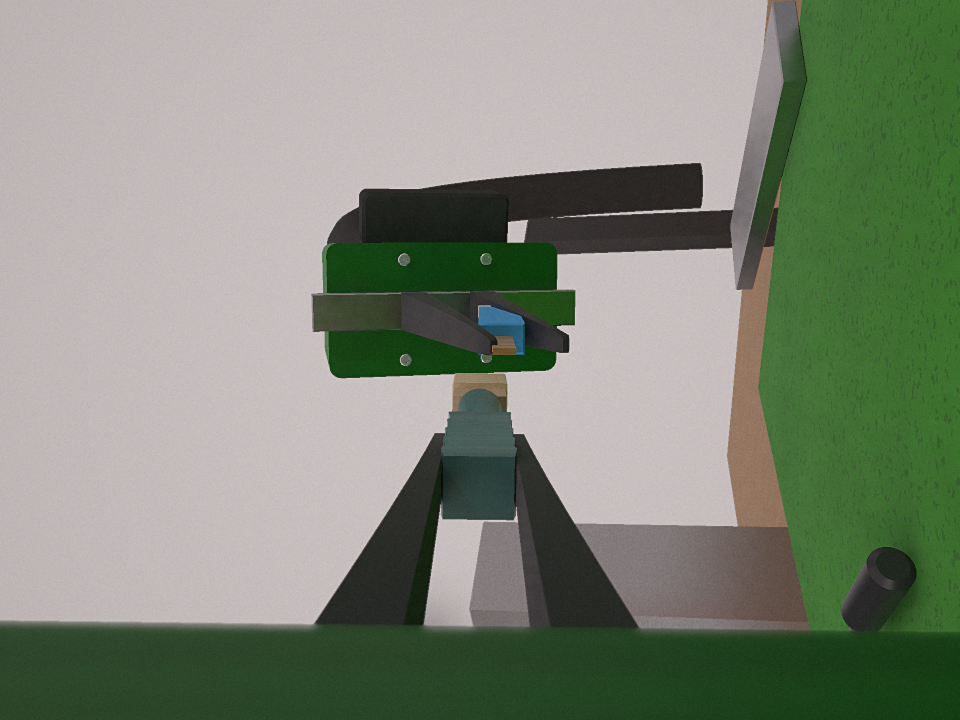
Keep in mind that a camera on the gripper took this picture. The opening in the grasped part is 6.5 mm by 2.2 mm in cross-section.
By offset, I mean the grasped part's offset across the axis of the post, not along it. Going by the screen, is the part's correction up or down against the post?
The correction is up on the screen.
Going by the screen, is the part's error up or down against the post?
The error is down on the screen.
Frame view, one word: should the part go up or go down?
up
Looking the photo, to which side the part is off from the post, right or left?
Left
